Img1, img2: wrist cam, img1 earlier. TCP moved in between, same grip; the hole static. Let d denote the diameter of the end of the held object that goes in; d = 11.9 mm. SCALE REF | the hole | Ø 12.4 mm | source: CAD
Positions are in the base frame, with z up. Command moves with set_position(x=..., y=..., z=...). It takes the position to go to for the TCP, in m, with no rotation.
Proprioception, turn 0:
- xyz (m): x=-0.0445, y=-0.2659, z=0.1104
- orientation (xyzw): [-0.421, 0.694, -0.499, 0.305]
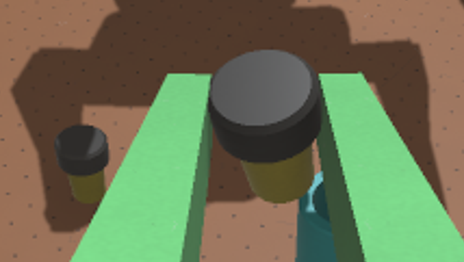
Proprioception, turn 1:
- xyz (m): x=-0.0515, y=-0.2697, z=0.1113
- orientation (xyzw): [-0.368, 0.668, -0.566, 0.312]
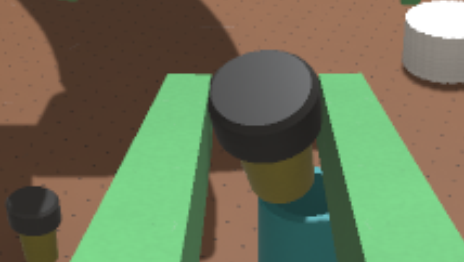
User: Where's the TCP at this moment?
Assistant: x=-0.0515, y=-0.2697, z=0.1113
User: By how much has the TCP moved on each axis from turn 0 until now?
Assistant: x=-0.0070, y=-0.0038, z=0.0009
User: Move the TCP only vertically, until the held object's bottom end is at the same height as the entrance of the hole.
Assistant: set_position(x=-0.0515, y=-0.2697, z=0.1075)
